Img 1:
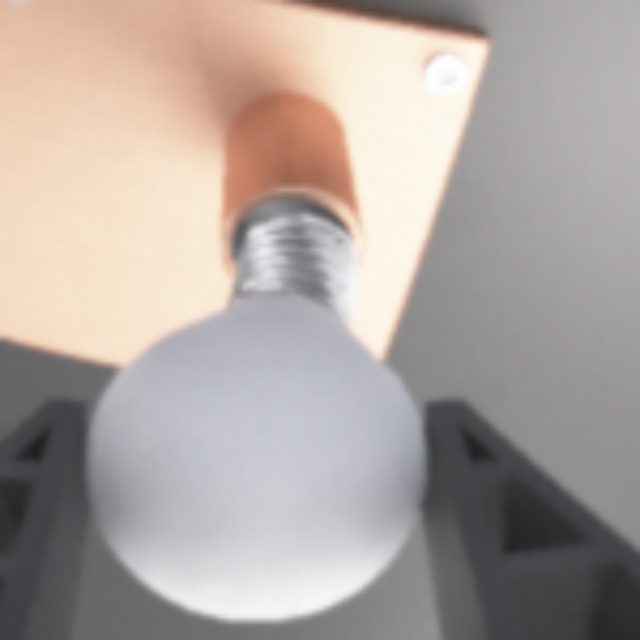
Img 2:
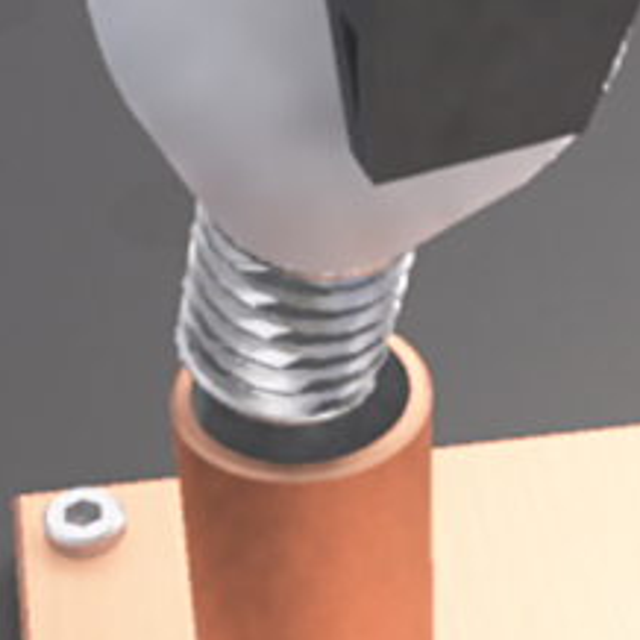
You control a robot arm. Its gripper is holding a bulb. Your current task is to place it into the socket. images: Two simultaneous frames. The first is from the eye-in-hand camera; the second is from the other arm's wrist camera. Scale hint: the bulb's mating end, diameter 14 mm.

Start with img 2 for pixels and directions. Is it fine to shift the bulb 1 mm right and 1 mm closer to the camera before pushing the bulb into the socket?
Not yet. Swing the bulb's tail end 11 degrees left and 6 degrees farther from the camera, pivoting on its leading end. Then make that move, and push it straight in.
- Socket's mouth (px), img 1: (292, 249)
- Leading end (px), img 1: (301, 254)
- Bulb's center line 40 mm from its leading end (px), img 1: (241, 527)
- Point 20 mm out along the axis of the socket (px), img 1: (298, 348)
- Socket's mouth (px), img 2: (300, 390)
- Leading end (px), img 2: (279, 353)
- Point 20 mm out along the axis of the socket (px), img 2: (285, 138)
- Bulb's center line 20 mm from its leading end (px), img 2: (328, 119)
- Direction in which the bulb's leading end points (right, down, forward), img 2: [-0.15, 0.60, 0.79]
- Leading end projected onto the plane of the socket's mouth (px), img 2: (281, 385)
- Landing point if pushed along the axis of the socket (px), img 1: (300, 242)

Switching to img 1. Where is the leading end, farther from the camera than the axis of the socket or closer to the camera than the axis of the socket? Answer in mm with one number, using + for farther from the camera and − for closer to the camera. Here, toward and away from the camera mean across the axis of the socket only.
-1

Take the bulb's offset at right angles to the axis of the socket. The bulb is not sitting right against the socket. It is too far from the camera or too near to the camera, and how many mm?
Too near to the camera, by 1 mm.
